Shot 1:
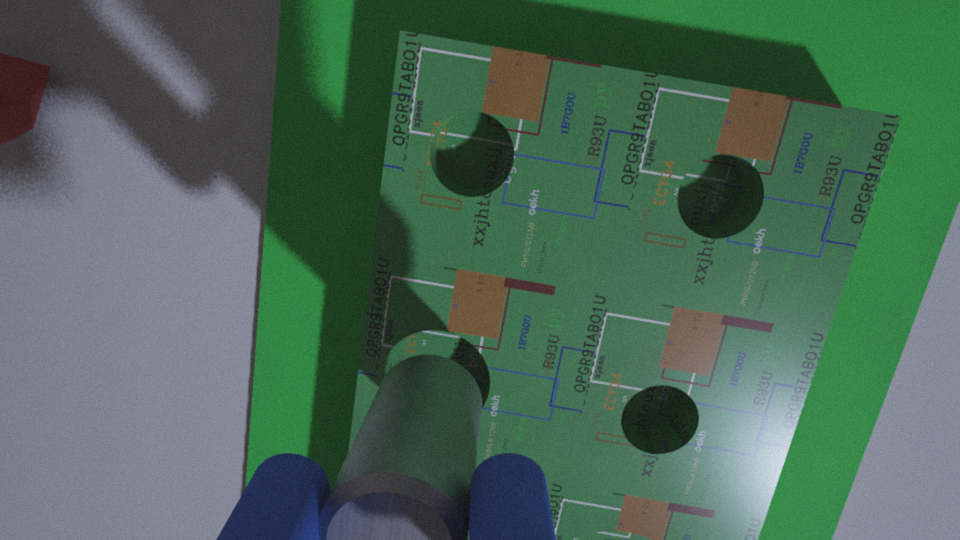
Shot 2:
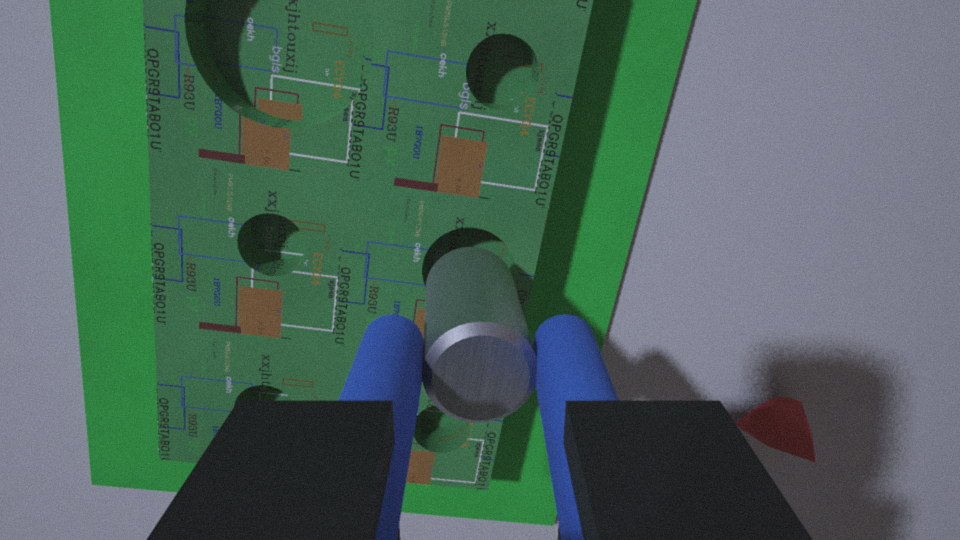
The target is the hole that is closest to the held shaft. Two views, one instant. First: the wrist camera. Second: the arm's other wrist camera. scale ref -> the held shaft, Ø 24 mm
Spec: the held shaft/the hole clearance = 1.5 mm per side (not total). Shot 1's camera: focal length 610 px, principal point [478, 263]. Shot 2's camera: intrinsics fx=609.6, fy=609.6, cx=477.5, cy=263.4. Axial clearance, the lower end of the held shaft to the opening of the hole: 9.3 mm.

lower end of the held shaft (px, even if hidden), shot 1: [430, 398]
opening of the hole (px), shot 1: [435, 381]
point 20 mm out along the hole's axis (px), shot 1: [424, 423]
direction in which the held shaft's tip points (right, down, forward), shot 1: [0.06, -0.27, 0.96]
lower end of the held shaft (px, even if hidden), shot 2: [469, 285]
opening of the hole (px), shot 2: [468, 271]
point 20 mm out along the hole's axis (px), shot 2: [471, 301]
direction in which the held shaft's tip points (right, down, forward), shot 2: [-0.06, -0.36, 0.93]
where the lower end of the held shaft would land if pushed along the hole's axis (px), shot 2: [468, 272]
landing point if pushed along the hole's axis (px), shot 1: [435, 380]

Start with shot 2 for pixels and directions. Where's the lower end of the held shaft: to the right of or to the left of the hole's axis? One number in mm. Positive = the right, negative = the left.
0.0

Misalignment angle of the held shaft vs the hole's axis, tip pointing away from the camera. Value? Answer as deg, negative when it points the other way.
1
